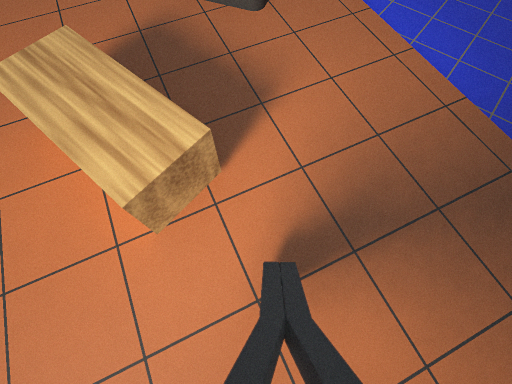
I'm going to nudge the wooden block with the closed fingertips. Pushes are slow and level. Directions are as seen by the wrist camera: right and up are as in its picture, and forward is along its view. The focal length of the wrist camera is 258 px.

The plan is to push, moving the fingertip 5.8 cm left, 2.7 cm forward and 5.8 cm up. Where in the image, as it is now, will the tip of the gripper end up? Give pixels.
(173, 156)

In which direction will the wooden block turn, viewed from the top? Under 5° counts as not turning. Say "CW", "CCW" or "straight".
CCW

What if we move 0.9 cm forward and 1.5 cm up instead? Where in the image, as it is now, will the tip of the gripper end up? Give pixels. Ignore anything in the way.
(277, 236)

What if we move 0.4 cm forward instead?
(278, 270)
